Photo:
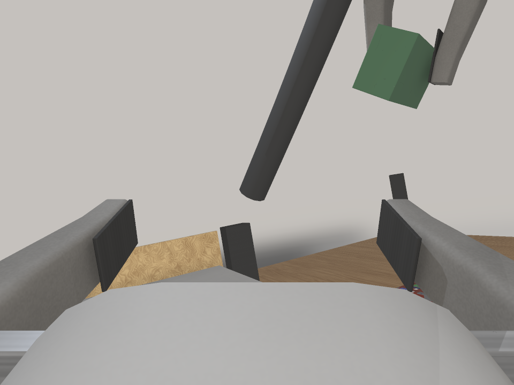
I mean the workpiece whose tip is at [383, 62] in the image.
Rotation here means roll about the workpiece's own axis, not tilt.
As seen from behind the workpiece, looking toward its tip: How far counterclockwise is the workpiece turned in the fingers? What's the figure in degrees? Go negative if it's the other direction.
15.5
